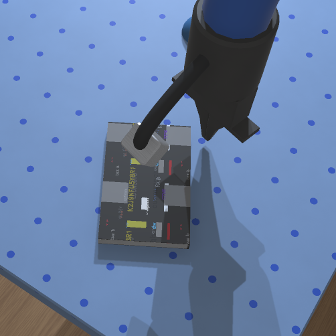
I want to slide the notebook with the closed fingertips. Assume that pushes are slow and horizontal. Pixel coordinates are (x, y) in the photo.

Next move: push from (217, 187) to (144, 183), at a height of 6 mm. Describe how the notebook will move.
It slides along with almost no turn.

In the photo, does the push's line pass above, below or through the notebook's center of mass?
Through it
